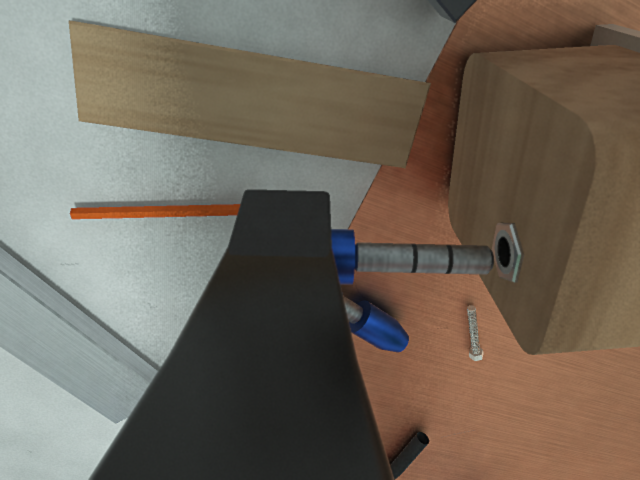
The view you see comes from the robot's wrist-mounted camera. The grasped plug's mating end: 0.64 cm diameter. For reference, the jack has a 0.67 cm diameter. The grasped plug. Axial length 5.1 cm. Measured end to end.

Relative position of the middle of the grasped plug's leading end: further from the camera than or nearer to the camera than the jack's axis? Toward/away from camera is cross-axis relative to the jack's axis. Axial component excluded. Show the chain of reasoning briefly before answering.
Leading end at (490, 260), jack at (504, 251)
Gap along the axis ≈ 2.1 mm
Pushed straight in, it lands at (499, 259)
Its miss has a component of 5.1 px further from the camera
Scale that way ≈ 1.93 px/mm
Offset = 5.1 / 1.93 = 2.6 mm
Answer: further
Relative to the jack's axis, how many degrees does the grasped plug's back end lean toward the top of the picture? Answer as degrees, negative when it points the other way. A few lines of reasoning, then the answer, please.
Leading end at (490, 260)
30 mm back along its center line: (352, 256)
If it were straight, that would be at (353, 270)
The difference has a component of 13.2 px toward the top of the picture
At about 4.63 px/mm, that's 13.2 / 4.63 = 2.9 mm
Its back end leans asin(2.9 / 30) = 6° that way, so its leading end points toward the bottom of the picture
Answer: 6
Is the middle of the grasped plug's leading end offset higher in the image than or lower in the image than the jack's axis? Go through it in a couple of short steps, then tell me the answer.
Leading end at (490, 260), jack at (504, 251)
Gap along the axis ≈ 2.1 mm
Pushed straight in, it lands at (499, 259)
Its miss has a component of 7.1 px toward the bottom of the picture
Scale that way ≈ 4.66 px/mm
Offset = 7.1 / 4.66 = 1.5 mm
Answer: lower
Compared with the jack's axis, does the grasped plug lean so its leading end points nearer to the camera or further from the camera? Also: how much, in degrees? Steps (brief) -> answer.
If it were straight, the grasped plug would be seen about 68° from end-on
It's seen about 69° from end-on
Its back end leans 69 - 68 = 1° further from the camera, so its leading end points nearer to the camera
Answer: nearer, 1°
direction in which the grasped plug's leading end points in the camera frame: [1.00, 0.02, 0.02]
